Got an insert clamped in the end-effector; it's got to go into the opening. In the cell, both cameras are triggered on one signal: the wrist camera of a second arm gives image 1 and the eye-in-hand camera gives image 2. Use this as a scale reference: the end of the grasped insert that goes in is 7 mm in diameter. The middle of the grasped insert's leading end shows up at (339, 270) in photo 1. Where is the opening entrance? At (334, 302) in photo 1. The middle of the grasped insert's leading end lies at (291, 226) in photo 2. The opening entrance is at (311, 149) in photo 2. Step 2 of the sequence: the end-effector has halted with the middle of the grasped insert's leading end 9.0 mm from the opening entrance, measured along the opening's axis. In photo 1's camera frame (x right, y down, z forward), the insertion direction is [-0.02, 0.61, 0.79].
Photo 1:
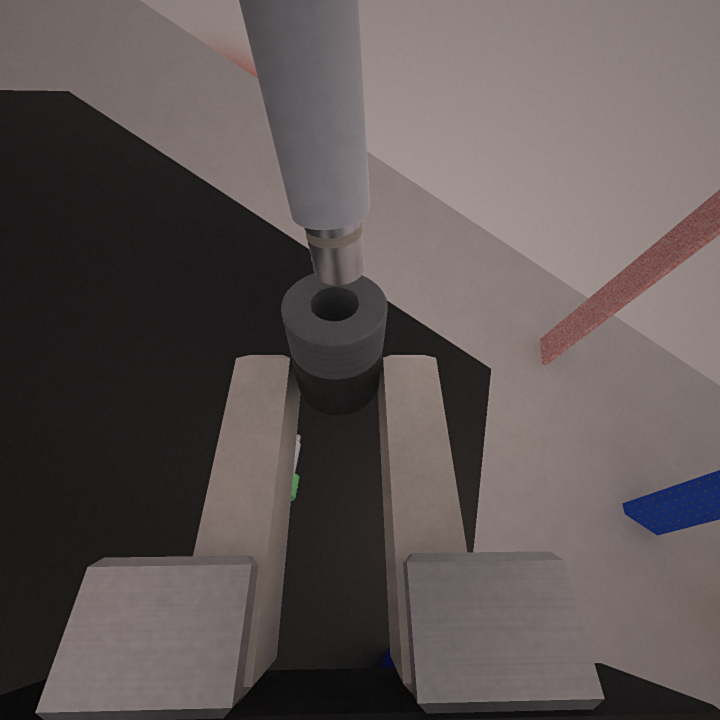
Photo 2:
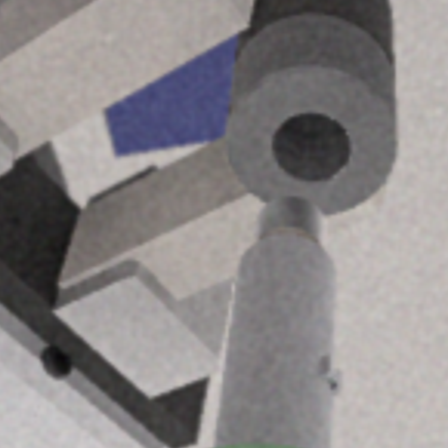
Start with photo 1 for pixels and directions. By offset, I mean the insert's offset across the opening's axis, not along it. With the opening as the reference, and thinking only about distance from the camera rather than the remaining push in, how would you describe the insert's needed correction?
Further from the camera
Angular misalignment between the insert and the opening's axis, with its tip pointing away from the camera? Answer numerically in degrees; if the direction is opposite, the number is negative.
-4
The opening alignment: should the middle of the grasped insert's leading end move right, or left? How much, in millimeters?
1 mm left
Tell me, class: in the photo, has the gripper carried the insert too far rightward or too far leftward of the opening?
It has carried it too far rightward.
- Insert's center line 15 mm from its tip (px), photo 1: (321, 149)
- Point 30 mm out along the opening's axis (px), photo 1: (321, 68)
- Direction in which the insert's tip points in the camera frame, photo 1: [0.08, 0.65, 0.76]
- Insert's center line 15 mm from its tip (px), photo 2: (283, 320)
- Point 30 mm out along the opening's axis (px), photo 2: (302, 364)
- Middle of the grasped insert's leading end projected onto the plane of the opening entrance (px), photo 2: (294, 170)
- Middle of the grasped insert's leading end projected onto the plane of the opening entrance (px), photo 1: (341, 315)
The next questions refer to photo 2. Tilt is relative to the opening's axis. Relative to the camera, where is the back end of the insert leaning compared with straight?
Toward the camera
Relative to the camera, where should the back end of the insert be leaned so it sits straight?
Away from the camera
